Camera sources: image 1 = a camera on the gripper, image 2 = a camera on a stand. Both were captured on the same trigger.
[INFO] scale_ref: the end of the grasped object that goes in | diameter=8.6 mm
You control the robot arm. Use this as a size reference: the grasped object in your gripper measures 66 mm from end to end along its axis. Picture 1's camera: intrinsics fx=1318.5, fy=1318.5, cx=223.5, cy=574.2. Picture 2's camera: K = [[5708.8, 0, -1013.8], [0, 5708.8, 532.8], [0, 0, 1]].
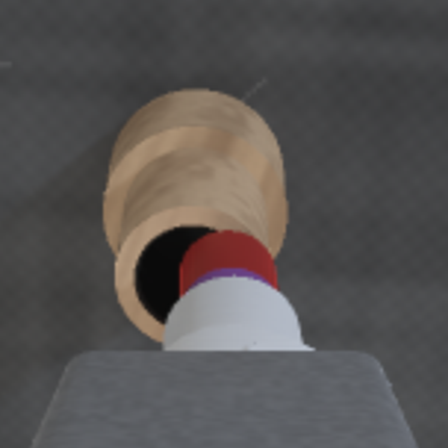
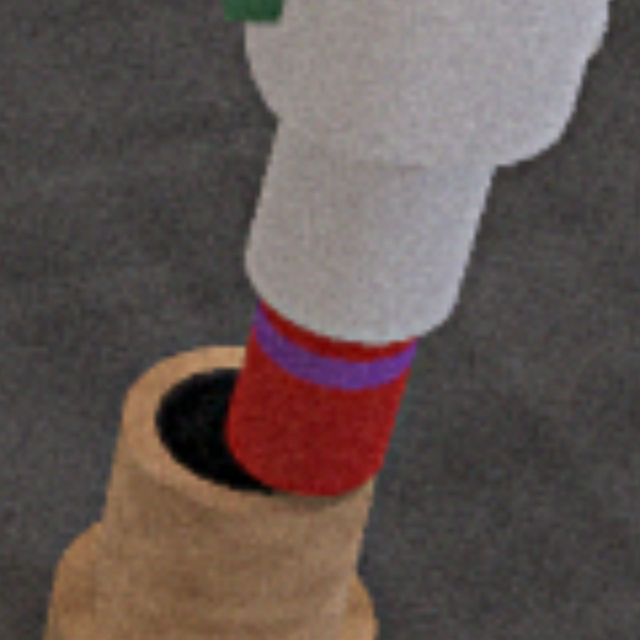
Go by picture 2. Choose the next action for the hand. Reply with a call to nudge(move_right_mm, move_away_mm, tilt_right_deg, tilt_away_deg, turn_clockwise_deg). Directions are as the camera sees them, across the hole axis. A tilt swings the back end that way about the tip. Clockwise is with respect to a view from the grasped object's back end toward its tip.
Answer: nudge(-2.9, 1.7, -2, 0, 0)
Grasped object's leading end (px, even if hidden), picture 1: (227,274)
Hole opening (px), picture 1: (192,280)
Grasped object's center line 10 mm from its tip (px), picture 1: (231,325)
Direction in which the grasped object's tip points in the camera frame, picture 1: [-0.03, -0.61, 0.79]
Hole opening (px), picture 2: (252,430)
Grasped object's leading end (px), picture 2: (303,445)
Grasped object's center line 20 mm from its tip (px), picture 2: (380,165)
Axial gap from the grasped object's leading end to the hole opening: 1.1 mm
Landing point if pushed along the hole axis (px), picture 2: (300,460)
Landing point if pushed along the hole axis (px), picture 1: (227,268)
